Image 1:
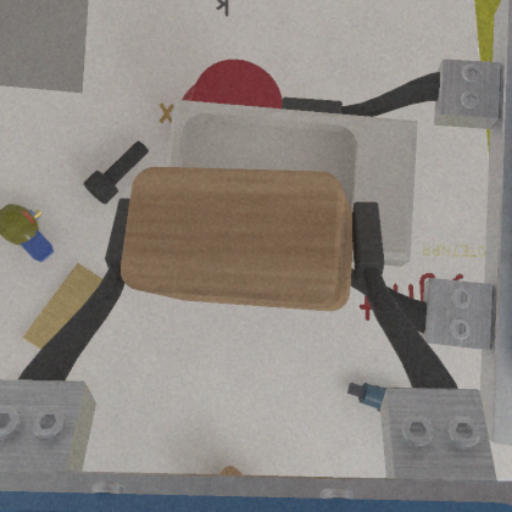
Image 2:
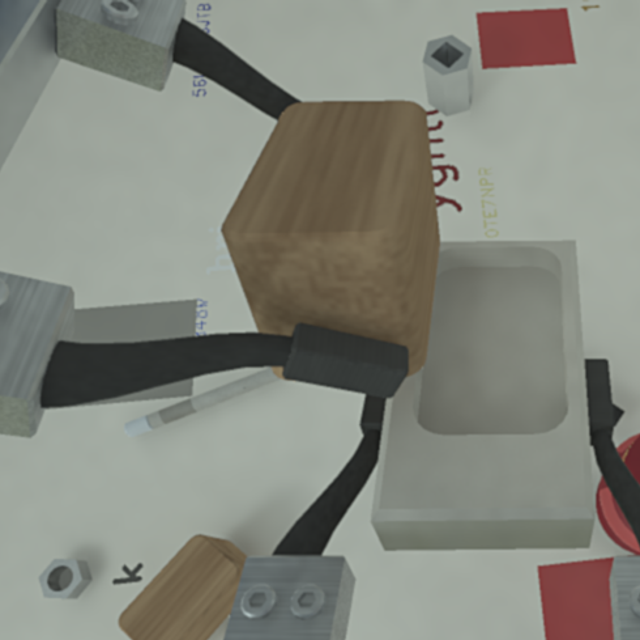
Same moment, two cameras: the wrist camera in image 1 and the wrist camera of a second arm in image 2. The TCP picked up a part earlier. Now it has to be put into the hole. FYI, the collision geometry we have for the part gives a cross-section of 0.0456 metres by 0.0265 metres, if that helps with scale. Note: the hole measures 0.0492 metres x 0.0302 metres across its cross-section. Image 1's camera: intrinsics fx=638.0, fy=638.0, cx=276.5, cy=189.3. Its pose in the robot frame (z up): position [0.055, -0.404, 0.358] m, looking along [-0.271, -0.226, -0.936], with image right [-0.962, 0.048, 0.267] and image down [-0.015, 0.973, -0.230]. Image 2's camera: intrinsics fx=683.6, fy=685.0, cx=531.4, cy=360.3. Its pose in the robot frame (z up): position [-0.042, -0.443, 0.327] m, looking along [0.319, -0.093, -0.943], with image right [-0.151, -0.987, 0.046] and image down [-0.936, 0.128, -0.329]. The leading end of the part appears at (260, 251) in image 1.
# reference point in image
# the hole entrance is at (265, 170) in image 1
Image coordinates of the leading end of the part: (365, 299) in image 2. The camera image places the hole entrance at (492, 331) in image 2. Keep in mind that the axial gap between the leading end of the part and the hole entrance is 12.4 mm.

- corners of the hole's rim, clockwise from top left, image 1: (184, 111), (359, 126), (351, 233), (169, 216)
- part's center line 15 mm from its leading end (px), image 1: (245, 241)
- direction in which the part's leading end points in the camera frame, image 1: [0.20, 0.24, 0.95]
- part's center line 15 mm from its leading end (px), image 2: (351, 232)
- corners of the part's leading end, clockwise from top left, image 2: (322, 236), (437, 234), (419, 378), (273, 381)
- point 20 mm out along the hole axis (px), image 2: (487, 264)
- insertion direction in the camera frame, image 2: [0.00, 0.58, 0.81]
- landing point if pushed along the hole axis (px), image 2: (377, 338)
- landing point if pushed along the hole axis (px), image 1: (262, 257)
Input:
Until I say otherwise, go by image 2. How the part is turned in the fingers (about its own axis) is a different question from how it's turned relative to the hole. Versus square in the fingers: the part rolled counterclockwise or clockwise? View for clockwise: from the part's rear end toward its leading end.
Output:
clockwise
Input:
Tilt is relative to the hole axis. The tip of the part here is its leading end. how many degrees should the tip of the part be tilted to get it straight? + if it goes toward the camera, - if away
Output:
-10°
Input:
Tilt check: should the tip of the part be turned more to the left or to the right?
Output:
right
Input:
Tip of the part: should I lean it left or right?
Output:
Right.
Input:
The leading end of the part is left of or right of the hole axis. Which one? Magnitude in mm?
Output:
left, 23.7 mm
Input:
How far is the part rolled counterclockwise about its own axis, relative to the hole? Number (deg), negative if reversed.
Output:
1
